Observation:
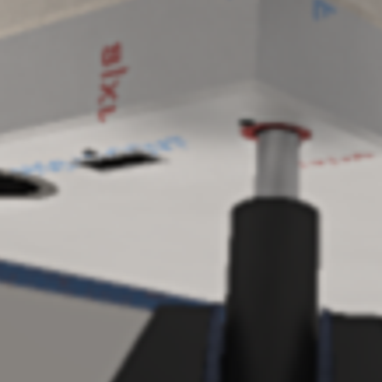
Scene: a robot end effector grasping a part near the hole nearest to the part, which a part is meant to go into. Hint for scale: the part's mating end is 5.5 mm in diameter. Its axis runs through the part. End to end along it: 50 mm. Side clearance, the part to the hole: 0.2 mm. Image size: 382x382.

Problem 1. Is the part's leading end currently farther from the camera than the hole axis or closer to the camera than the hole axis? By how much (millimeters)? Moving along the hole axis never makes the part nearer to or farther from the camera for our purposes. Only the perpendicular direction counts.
1 mm closer
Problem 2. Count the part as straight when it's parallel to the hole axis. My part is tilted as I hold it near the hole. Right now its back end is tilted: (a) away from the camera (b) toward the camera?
b
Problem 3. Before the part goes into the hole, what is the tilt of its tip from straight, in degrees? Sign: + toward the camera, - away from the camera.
-10.8°
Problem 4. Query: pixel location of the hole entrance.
(275, 133)
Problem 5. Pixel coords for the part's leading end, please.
(279, 134)
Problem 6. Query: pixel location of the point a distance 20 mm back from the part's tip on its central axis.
(272, 284)
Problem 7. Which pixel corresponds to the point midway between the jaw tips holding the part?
(270, 337)
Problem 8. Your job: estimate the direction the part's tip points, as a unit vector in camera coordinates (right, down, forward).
[0.08, -0.88, 0.46]
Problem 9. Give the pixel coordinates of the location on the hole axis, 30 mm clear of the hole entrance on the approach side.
(265, 372)
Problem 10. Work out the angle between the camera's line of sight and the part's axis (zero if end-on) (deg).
62.6
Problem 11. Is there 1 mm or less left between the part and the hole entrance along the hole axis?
yes
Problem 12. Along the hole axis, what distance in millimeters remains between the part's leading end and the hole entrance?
1 mm
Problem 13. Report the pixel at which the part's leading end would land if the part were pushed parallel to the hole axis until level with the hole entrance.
(279, 130)
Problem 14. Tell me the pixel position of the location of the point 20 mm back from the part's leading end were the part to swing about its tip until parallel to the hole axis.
(272, 292)
